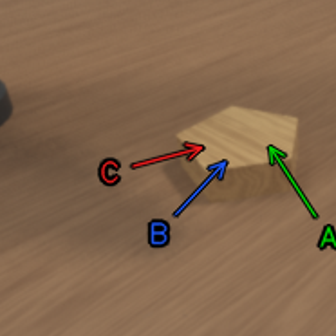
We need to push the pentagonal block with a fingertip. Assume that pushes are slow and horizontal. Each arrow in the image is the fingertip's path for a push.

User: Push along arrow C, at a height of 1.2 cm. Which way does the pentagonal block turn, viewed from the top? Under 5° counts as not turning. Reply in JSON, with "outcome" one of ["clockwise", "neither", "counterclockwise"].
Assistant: {"outcome": "clockwise"}

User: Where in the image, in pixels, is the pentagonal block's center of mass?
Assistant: (242, 151)
